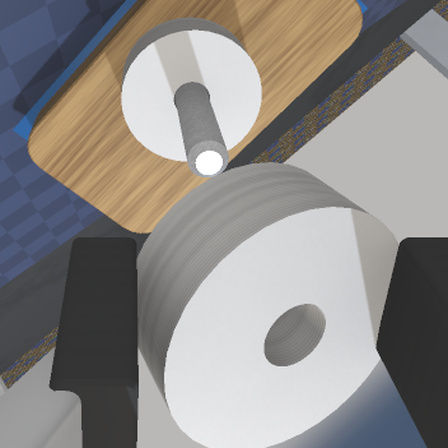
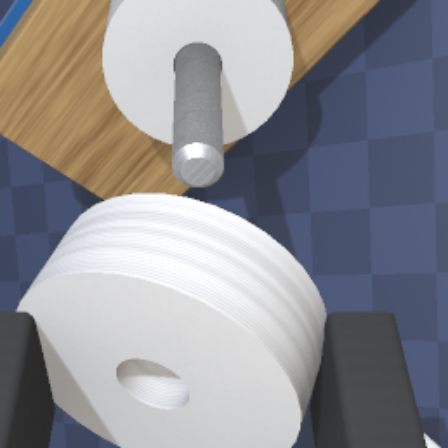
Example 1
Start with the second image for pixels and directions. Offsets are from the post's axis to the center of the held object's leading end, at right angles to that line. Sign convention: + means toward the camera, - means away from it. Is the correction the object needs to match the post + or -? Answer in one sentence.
The correction is -.

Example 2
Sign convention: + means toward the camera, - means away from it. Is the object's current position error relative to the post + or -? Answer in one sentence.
The error is +.

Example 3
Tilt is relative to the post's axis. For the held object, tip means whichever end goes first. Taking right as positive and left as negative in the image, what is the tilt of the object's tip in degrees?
19°

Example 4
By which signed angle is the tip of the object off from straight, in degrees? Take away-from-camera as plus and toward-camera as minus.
-4°

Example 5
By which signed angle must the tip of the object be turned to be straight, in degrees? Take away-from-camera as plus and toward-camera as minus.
+4°

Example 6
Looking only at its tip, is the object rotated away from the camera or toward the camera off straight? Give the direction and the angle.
Toward the camera, 4°

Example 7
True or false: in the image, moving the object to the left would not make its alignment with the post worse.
False

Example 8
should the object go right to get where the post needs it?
yes
